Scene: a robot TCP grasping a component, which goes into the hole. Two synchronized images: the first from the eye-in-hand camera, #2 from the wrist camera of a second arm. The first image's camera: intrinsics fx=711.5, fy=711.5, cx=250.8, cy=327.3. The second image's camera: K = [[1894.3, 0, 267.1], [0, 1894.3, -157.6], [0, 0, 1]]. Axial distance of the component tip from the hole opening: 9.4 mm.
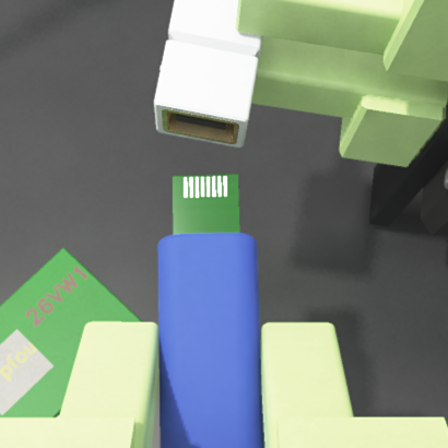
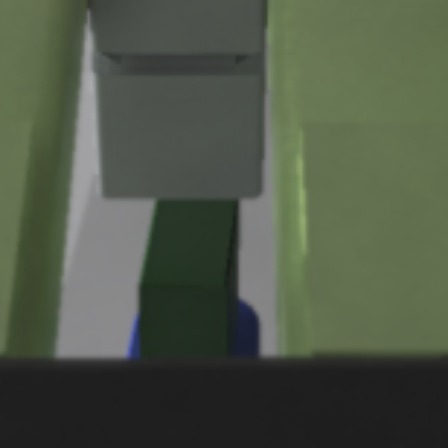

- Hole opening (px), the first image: [200, 127]
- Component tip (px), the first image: [206, 181]
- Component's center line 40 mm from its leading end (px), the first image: [211, 414]
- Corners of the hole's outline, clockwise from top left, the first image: [166, 111], [234, 124], [231, 142], [167, 129]
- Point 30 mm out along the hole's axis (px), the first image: [169, 292]
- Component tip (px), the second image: [190, 238]
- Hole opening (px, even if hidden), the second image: [182, 119]
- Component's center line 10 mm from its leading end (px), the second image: [191, 347]
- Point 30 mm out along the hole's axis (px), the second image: [186, 387]
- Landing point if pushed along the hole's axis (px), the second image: [189, 146]
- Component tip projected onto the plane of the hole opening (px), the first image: [215, 131]

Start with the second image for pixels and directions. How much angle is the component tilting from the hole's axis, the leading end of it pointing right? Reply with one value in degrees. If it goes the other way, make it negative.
0

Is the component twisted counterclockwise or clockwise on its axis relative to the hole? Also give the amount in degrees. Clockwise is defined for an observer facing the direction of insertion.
Counterclockwise, 5°

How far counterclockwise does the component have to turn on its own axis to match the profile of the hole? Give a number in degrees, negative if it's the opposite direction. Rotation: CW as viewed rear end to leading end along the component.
-5

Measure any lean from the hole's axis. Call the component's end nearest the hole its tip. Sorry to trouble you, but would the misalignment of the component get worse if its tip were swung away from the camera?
Yes

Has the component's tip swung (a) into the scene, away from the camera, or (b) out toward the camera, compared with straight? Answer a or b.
a

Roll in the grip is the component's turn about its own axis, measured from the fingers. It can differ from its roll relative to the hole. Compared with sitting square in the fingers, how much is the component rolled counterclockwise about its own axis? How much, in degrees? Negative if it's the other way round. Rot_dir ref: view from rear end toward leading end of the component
2

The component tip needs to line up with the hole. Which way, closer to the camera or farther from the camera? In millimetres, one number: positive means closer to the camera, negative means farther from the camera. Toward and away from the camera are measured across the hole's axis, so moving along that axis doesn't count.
-2.7

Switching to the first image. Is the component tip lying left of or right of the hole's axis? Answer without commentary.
Right

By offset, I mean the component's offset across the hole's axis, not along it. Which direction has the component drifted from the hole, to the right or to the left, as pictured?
It has drifted to the right.

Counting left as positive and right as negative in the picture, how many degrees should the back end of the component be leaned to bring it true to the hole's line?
11°

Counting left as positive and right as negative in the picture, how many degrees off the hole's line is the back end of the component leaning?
-11°
